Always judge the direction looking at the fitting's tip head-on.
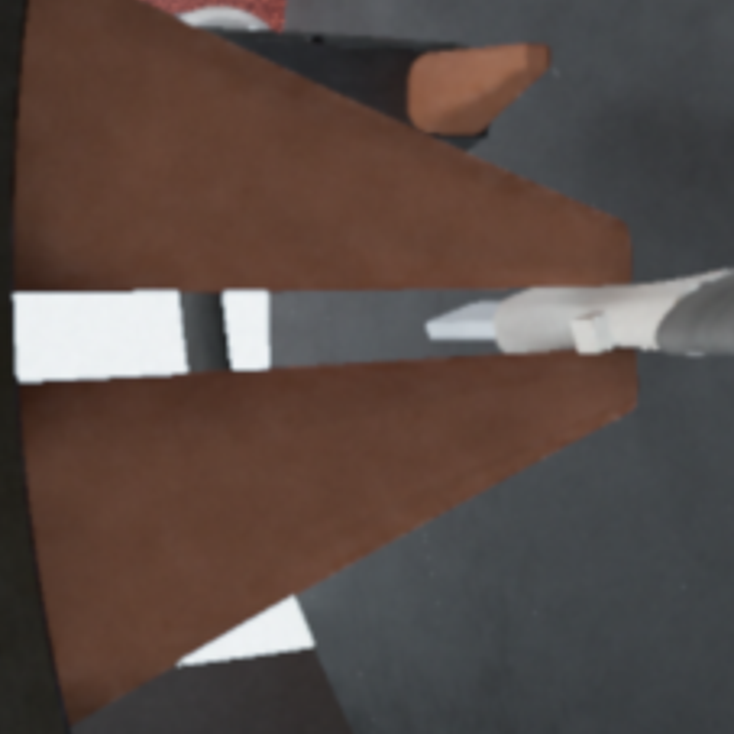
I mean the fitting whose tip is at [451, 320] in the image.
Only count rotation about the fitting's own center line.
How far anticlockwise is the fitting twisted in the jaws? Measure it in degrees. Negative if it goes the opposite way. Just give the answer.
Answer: -16.8

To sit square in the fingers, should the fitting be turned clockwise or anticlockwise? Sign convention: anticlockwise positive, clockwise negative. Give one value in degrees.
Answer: 16.8

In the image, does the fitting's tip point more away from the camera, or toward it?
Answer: Away
